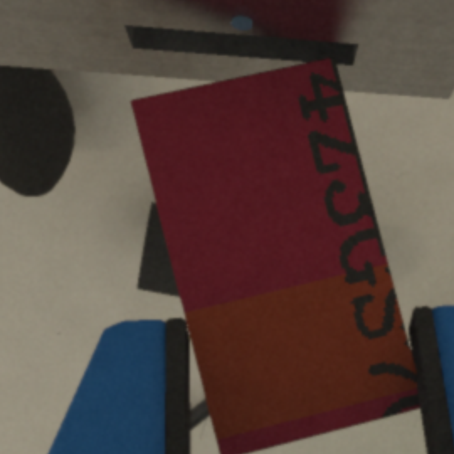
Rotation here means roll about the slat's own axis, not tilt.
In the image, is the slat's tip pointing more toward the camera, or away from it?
away
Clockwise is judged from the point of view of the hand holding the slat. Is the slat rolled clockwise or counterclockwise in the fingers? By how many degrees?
0°
